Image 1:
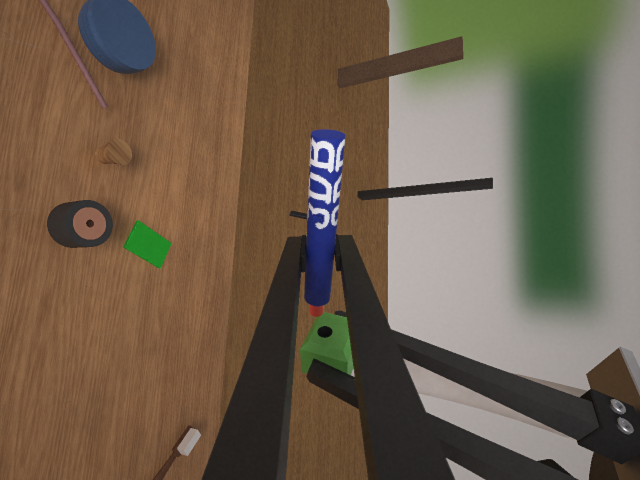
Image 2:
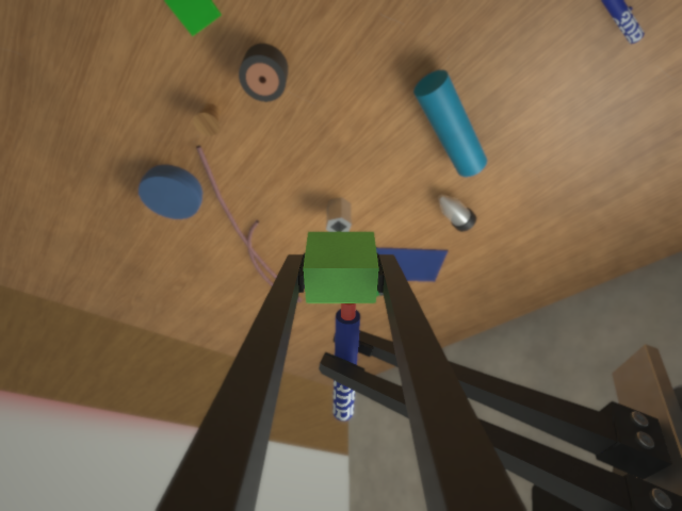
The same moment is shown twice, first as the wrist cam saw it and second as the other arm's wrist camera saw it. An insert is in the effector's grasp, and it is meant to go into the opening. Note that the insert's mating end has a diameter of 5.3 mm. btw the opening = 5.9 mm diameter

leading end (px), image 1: [316, 311]
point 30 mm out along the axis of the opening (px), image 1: [322, 269]
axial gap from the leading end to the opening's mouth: 10.5 mm
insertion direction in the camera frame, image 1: [0.03, 0.84, 0.54]
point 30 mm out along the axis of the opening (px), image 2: [345, 342]
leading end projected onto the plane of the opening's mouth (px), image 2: [349, 277]
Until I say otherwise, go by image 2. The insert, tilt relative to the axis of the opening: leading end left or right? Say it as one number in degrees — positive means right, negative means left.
2
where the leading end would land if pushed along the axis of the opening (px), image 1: [317, 332]
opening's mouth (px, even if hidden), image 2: [346, 283]
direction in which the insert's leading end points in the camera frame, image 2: [0.03, -0.84, -0.54]
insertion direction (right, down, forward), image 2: [0.00, -0.79, -0.61]
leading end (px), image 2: [348, 300]
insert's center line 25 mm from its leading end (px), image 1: [319, 256]
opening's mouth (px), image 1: [324, 331]
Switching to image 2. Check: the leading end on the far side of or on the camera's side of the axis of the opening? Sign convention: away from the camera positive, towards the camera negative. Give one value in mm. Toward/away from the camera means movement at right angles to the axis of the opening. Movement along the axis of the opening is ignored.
2.8
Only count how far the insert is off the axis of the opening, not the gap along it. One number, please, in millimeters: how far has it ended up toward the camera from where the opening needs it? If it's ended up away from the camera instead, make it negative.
-2.8 mm
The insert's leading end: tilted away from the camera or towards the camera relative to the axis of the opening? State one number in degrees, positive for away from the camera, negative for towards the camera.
5
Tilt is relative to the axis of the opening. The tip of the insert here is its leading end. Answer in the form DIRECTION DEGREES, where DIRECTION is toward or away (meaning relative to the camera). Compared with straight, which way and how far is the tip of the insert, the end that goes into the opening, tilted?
away 5
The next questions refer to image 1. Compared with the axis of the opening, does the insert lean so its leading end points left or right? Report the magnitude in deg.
5° left
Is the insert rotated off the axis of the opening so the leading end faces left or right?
left
